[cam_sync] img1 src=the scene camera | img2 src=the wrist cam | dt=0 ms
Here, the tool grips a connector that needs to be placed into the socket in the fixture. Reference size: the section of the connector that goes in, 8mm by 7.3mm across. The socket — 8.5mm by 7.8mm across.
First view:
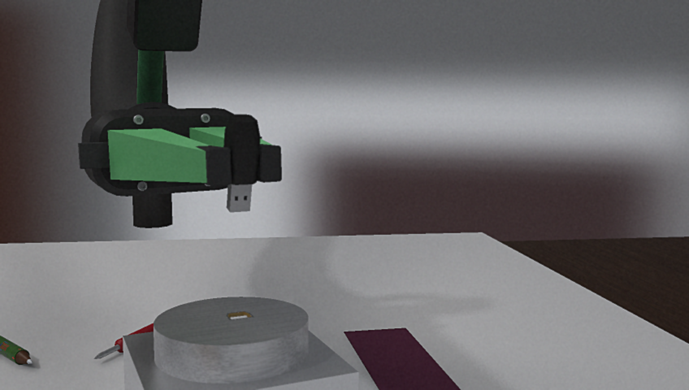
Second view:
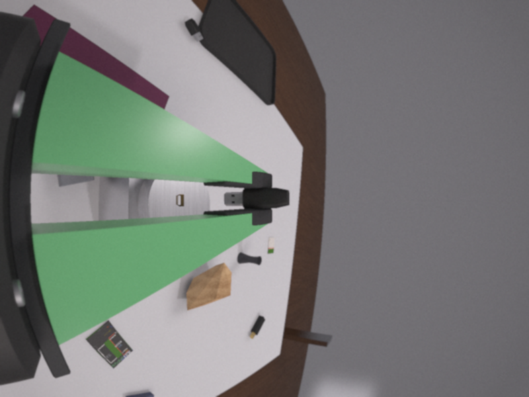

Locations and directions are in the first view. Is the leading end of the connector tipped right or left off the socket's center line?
left
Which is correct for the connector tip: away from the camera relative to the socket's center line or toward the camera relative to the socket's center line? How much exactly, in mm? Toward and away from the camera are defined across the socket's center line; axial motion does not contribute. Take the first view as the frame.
0.7 mm away
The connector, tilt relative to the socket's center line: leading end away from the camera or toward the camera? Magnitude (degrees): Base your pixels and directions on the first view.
13° away
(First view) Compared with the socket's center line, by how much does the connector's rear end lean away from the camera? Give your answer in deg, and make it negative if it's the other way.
-13
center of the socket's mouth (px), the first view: (238, 315)
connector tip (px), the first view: (237, 208)
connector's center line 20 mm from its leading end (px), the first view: (240, 158)
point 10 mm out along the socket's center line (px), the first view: (238, 290)
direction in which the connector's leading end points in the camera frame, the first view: [-0.12, 0.93, 0.34]
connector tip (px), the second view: (226, 199)
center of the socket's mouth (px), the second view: (180, 200)
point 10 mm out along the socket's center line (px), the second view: (189, 200)
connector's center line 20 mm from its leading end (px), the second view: (259, 198)
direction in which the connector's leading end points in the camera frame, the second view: [-0.97, 0.02, 0.24]
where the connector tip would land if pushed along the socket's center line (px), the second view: (179, 200)
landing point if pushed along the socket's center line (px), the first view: (238, 314)
